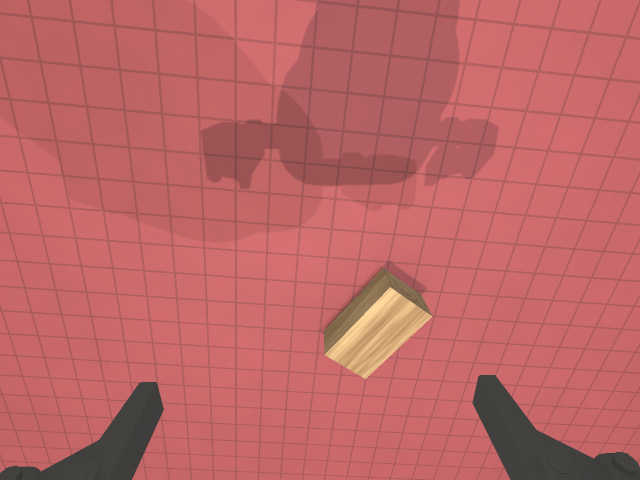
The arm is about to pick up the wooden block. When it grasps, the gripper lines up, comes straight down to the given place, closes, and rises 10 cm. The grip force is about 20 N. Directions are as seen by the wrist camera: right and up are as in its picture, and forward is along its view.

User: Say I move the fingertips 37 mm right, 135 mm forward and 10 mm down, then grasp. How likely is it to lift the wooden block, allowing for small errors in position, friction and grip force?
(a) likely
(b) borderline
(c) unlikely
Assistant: a
